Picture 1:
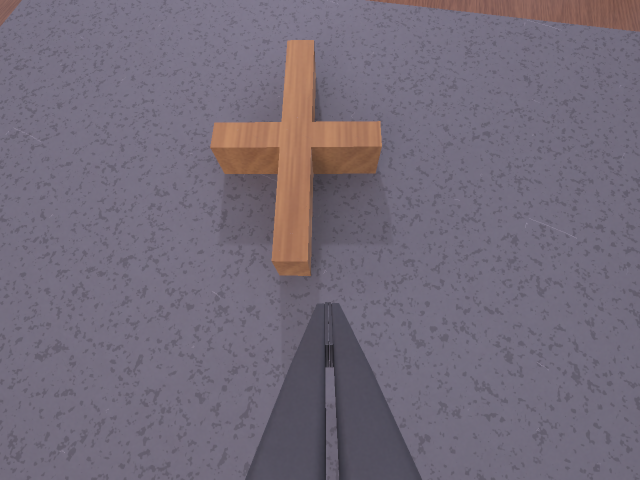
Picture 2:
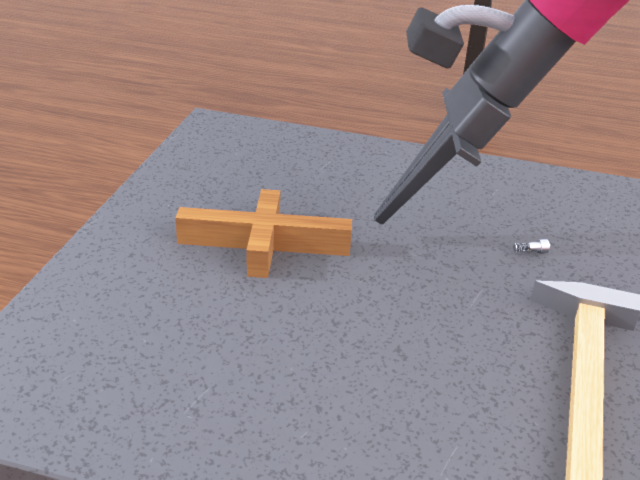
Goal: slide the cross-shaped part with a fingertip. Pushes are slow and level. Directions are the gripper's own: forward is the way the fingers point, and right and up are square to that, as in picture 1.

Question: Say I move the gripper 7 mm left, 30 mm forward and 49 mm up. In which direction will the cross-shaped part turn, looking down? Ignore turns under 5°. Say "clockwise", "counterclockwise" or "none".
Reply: none
